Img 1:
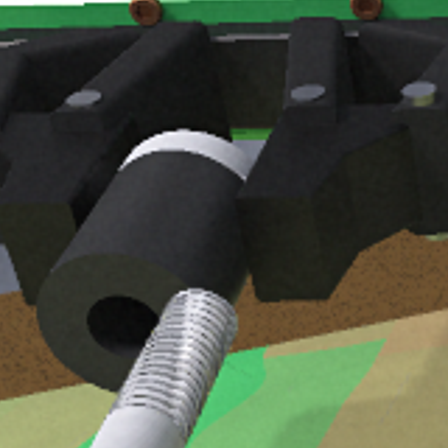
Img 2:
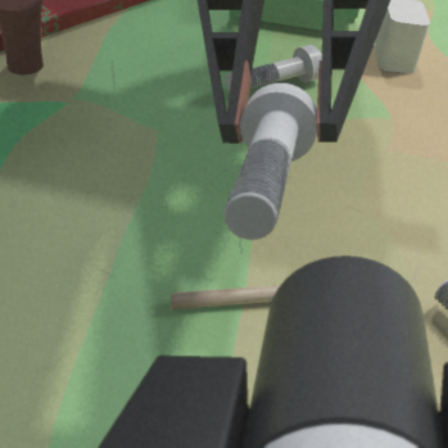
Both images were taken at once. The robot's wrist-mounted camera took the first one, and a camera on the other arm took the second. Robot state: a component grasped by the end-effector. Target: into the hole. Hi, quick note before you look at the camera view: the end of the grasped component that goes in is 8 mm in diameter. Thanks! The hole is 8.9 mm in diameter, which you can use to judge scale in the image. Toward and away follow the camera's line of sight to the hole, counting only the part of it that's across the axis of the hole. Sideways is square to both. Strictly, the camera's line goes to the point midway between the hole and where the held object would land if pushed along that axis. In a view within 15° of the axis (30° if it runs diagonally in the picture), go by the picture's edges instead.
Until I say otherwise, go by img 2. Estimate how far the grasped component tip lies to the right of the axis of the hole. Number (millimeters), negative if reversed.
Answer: -15.2

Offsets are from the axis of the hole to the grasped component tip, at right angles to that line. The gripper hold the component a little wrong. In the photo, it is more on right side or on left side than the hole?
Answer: Left side

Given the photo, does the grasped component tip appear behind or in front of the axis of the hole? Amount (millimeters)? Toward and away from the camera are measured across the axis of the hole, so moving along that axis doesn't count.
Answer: In front, 6.6 mm

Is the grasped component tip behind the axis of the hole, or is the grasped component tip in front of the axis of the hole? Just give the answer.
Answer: In front

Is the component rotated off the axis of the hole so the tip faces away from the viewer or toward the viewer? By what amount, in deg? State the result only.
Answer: 0 degrees

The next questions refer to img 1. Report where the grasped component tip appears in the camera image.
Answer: [202, 318]

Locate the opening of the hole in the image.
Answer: [125, 327]

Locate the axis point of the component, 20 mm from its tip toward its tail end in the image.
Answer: [144, 434]

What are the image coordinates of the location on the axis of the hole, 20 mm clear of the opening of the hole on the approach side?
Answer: [65, 433]

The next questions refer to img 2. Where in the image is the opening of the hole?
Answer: [345, 322]

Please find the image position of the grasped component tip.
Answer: [250, 218]

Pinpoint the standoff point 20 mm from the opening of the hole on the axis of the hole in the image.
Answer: [347, 240]

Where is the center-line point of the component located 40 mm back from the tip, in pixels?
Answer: [281, 118]

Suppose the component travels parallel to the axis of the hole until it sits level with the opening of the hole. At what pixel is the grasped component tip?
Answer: [235, 263]

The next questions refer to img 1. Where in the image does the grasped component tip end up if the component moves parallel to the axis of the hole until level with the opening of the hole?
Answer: [230, 261]

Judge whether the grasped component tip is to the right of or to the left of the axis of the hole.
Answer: Right

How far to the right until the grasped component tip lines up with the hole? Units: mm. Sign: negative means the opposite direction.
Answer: -6.9
